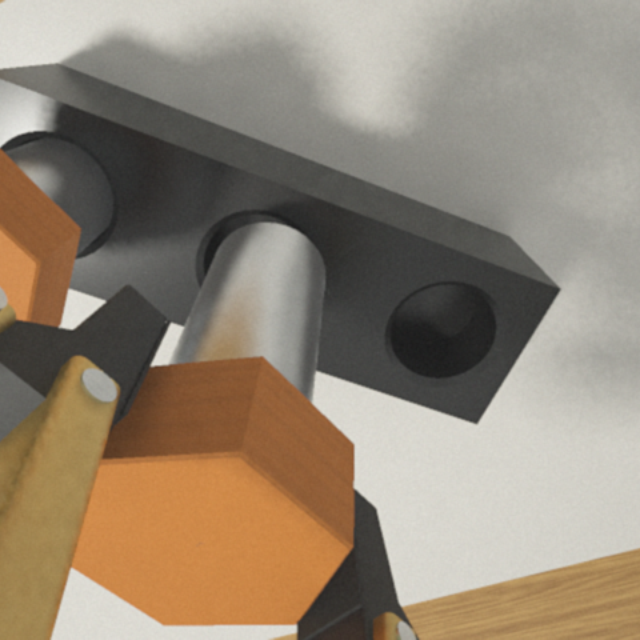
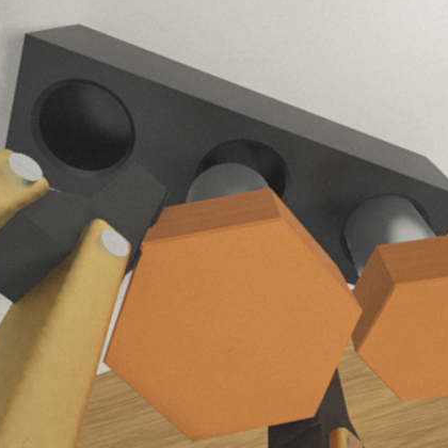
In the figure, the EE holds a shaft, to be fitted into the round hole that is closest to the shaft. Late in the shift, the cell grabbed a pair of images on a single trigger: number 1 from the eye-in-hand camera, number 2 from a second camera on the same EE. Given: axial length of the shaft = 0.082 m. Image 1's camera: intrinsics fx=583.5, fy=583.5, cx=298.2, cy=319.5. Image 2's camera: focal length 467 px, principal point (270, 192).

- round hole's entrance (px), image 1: (257, 270)
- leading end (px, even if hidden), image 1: (270, 270)
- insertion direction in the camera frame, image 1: [0.03, -0.44, 0.90]
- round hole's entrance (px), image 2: (243, 185)
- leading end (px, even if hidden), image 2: (230, 203)
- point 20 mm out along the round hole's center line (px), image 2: (241, 209)
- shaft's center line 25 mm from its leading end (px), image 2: (230, 227)
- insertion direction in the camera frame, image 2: [-0.03, -0.39, 0.92]
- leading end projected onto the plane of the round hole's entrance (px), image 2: (231, 194)
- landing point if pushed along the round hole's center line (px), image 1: (272, 259)
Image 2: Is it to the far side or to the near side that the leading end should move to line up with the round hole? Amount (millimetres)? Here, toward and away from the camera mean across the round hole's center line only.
3.7 mm to the near side
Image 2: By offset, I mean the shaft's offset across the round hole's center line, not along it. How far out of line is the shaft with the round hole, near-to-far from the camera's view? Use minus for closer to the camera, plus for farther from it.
+3.7 mm
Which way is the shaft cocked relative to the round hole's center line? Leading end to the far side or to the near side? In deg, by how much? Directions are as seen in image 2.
9° to the far side
